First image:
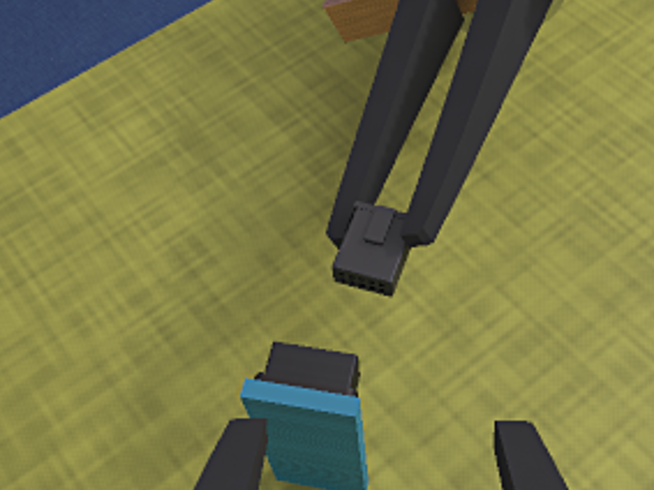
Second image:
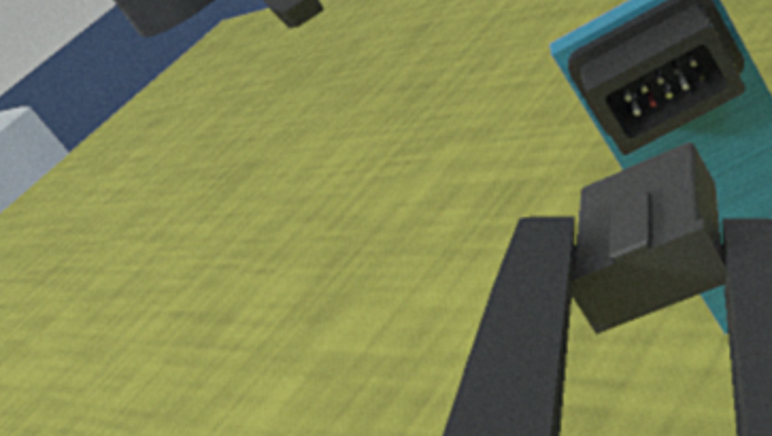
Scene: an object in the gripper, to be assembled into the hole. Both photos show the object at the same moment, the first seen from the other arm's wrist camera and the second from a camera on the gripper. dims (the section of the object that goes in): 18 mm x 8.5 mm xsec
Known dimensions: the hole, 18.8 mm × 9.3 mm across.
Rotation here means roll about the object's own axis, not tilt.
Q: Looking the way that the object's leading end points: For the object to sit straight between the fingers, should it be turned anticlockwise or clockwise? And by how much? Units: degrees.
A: 27 degrees clockwise
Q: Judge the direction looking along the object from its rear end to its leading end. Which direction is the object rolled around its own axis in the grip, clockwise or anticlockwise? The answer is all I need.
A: Anticlockwise
